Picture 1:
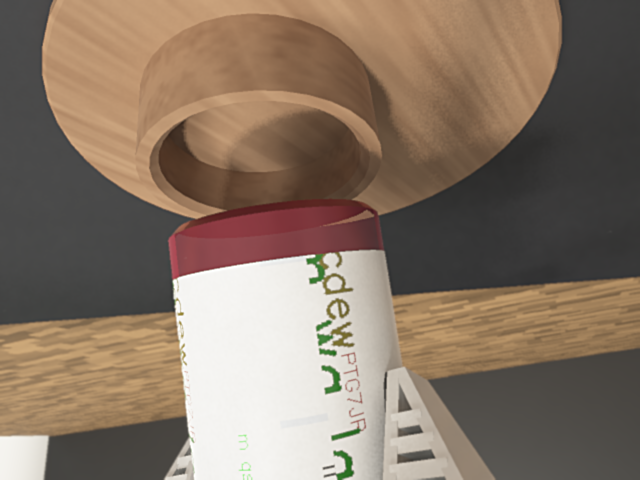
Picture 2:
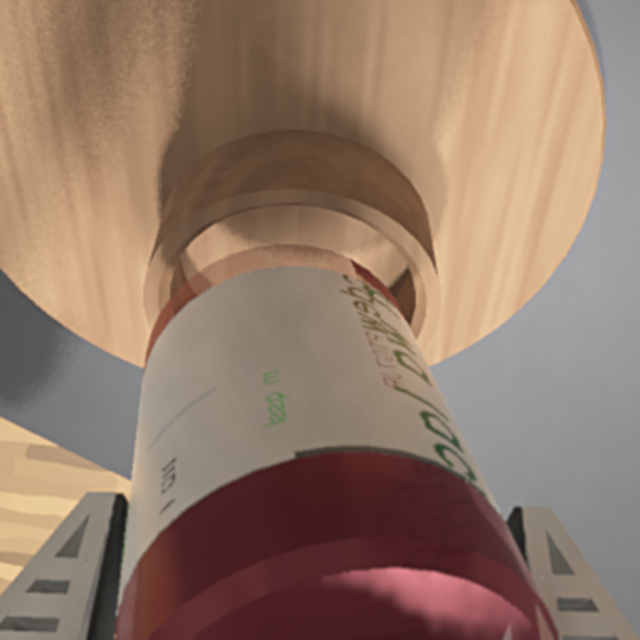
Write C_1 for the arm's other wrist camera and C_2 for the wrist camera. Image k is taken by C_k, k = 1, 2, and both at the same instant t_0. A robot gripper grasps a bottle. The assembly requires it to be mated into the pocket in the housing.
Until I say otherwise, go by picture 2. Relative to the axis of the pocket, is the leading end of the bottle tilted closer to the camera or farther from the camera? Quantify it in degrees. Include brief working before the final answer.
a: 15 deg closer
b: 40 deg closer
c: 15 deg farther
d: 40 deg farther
If it were straight, the bottle would be seen about 47° from end-on
It's seen about 32° from end-on
Its tail end leans 47 - 32 = 15° closer to the camera, so its leading end points farther from the camera
=> c

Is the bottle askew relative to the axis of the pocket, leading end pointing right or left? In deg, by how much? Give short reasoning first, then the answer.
Leading end at (279, 359)
50 mm back along its center line: (315, 556)
If it were straight, that would be at (262, 622)
The difference has a component of 48.4 px right
At about 7.31 px/mm, that's 48.4 / 7.31 = 6.6 mm
Its tail end leans asin(6.6 / 50) = 8° that way, so its leading end points left
=> left, 8 deg

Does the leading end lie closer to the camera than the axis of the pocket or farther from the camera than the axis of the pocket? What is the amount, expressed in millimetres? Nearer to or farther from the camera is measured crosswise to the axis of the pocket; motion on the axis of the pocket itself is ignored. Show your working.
Picture 2: leading end at (279, 359), pocket at (293, 310)
Picture 1: leading end at (274, 221), pocket at (263, 173)
Let g be the gap along the axis, d the offset away from picture 2's camera, and s the offset to the right in picture 2
s ≈ -2.1 mm
In picture 2 it looks 9.2 mm out along the axis: 0.69 g + 0.72 d + 0.01 s = 9.2
In picture 1 it looks 11.6 mm out along the axis: 0.85 g - 0.41 d + 0.34 s = 11.6
Solving: g = 14.1 mm, d = -0.7 mm
=> closer, 0.7 mm
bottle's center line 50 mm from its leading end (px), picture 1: (303, 434)
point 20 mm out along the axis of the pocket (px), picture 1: (267, 245)
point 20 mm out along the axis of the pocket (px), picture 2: (289, 385)
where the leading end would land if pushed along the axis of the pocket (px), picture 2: (283, 307)
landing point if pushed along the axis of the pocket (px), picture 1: (271, 171)

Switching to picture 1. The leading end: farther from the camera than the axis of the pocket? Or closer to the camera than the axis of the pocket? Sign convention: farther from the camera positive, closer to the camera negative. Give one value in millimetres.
-0.8

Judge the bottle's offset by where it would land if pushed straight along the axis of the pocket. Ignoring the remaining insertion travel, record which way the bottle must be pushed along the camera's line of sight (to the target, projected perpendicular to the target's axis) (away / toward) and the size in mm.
Away, 0.8 mm

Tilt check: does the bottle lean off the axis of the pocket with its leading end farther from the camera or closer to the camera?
closer

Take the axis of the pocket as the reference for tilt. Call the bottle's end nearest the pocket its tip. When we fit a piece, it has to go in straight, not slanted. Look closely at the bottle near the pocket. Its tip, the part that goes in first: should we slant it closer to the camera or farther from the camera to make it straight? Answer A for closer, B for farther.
B
